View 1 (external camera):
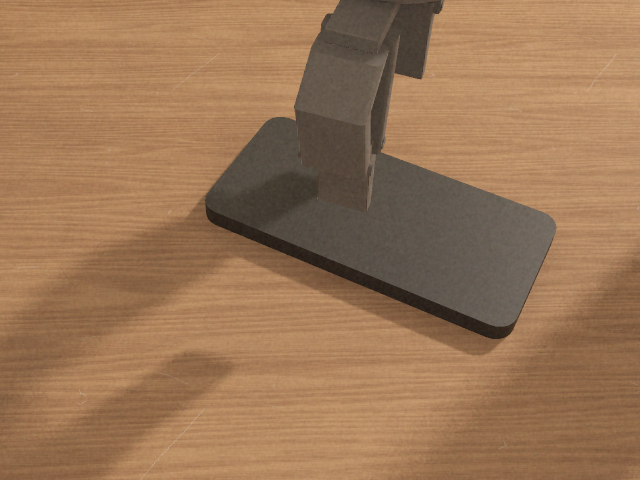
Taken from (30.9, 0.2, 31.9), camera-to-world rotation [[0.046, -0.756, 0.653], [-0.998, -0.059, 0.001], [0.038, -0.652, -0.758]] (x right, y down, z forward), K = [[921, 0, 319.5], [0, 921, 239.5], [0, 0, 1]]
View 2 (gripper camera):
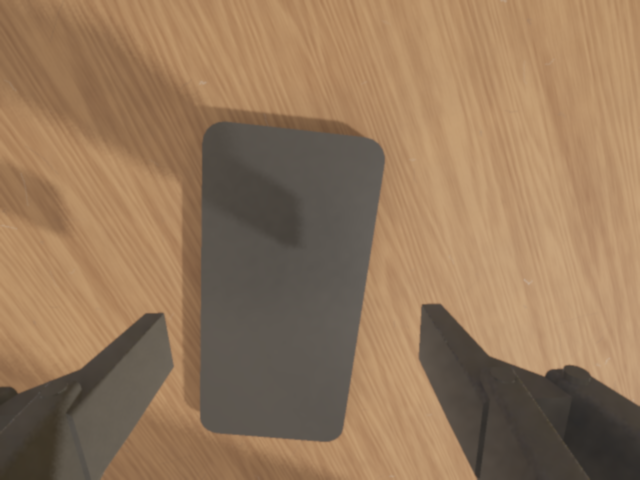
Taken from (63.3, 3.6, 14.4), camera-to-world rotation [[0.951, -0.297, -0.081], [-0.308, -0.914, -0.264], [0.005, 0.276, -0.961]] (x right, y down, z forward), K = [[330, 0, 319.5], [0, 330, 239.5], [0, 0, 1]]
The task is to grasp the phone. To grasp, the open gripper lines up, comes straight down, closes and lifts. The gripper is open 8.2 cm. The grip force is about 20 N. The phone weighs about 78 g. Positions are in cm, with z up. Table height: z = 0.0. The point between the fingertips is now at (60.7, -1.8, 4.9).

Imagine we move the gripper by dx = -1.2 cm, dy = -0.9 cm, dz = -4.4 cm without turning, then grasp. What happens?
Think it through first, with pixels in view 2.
Open fingertips: (194, 310) and (370, 304)
Their height above the table: 0.5 cm
Way in: clear.
The fingers overlap it by 0.5 cm from their tips.
Width at the pads: 7.5 cm
Once gripped, the pads press on it about 10° from head-on.
Weight: about 78 g
Center of mass: (282, 300), 0.4 cm horizontally from the middle of where it's gripped
The pads can hold that.
Answer: It's held firmly, and lifts cleanly.
